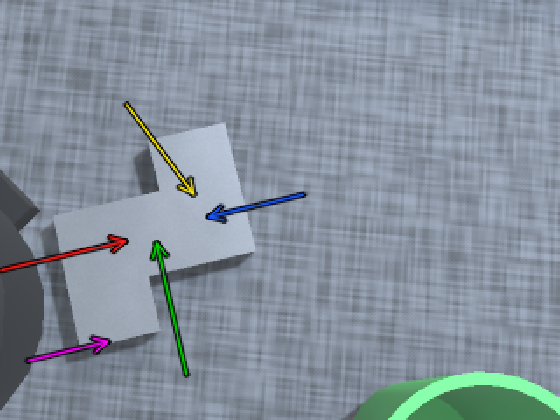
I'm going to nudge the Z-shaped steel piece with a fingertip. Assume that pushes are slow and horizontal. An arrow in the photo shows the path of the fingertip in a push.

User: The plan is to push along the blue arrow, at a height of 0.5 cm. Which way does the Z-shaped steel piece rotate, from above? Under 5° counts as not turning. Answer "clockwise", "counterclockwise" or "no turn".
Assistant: no turn
